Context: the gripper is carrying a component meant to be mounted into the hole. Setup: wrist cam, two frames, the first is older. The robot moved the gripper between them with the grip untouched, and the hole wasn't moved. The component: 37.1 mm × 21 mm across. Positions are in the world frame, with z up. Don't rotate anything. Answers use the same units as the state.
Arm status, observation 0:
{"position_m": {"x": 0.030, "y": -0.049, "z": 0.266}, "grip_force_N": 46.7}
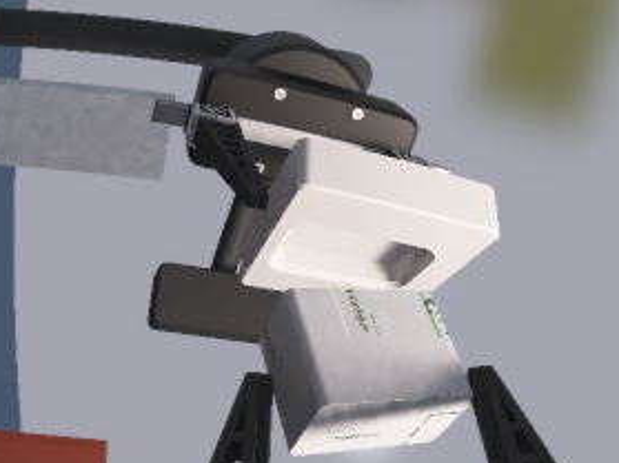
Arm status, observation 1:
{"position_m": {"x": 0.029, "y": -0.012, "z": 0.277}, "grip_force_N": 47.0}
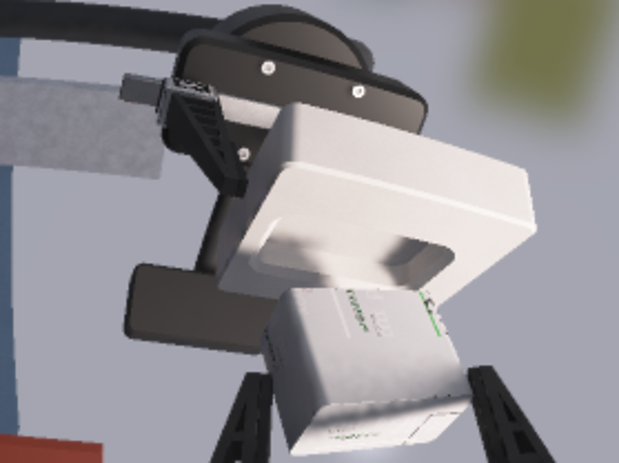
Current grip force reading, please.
47.0 N
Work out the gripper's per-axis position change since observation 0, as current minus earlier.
{"x": -0.001, "y": 0.037, "z": 0.011}
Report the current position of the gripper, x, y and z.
{"x": 0.029, "y": -0.012, "z": 0.277}
